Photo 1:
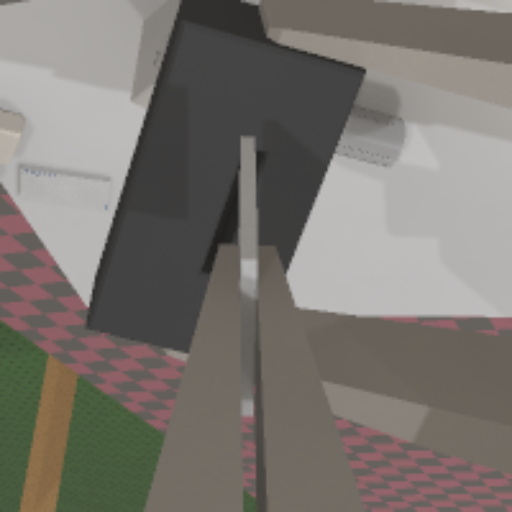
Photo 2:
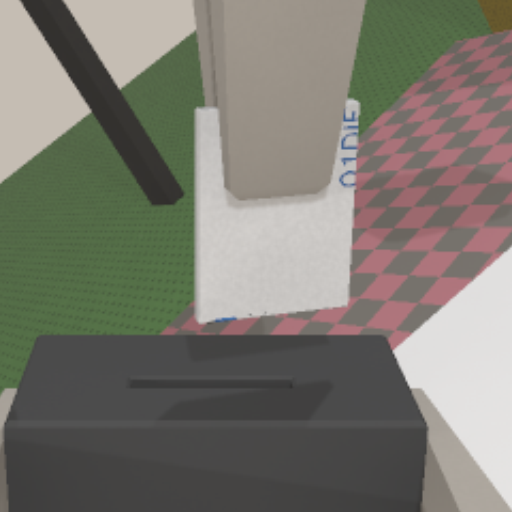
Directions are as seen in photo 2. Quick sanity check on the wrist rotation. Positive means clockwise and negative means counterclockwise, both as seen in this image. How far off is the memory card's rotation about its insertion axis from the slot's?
-16°
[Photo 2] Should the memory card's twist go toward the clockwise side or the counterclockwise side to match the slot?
clockwise
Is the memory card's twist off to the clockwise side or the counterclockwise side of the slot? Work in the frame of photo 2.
counterclockwise
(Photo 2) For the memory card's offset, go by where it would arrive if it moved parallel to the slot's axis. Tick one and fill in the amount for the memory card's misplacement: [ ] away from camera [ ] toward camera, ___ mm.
Away from camera, 1.1 mm
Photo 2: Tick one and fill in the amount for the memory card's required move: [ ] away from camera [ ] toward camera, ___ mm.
Toward camera, 1.1 mm
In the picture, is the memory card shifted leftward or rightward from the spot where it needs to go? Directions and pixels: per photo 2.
It's shifted rightward.
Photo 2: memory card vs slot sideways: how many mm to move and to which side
9.2 mm, left
